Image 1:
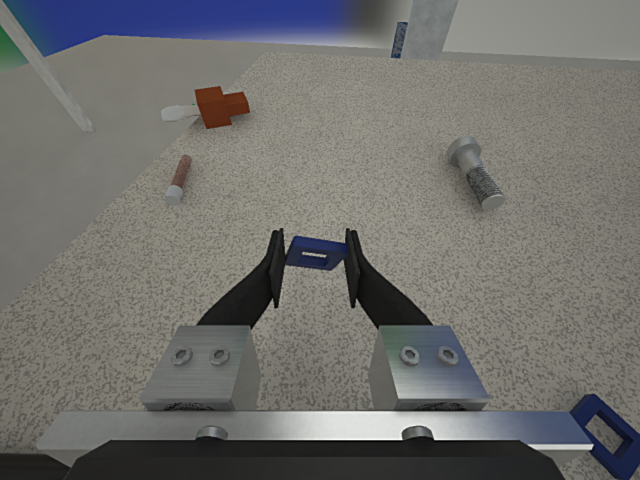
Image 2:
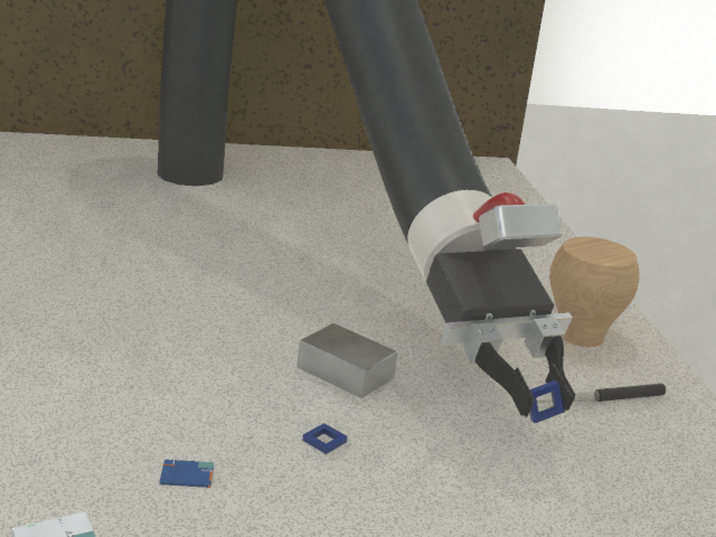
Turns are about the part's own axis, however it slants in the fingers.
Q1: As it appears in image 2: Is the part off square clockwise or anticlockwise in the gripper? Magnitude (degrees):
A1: 15° anticlockwise

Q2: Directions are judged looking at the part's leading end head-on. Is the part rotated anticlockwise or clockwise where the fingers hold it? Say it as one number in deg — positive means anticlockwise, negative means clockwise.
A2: 15

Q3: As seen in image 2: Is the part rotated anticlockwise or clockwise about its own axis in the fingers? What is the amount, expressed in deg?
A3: 15° anticlockwise

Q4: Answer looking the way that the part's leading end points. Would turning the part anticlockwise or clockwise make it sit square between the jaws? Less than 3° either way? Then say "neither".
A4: Anticlockwise
